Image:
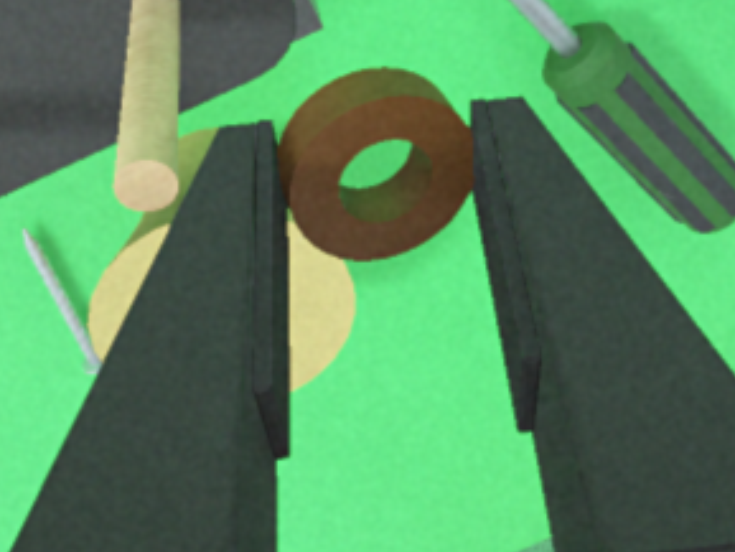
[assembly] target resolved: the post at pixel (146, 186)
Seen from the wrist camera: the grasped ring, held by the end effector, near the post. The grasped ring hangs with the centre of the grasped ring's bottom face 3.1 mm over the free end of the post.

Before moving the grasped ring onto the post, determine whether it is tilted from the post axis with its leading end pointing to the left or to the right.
Left
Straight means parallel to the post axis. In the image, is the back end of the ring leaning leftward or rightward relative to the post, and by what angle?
Rightward, 8°
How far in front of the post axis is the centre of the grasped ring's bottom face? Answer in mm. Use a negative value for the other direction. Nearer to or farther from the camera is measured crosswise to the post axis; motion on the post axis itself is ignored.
+3.3
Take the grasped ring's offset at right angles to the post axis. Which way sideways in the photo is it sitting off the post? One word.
right
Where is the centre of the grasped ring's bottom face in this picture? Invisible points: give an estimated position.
(367, 148)
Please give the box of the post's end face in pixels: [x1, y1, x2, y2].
[113, 160, 177, 211]
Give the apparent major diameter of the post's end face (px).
64 px
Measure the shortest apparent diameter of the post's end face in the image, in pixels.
51 px
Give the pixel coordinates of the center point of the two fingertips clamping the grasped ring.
(375, 149)
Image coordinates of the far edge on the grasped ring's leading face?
(370, 222)
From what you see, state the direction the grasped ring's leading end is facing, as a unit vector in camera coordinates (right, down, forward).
[-0.33, -0.48, 0.82]
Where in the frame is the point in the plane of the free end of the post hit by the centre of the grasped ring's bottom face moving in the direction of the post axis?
(362, 132)
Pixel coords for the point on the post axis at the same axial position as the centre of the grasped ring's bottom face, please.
(145, 204)
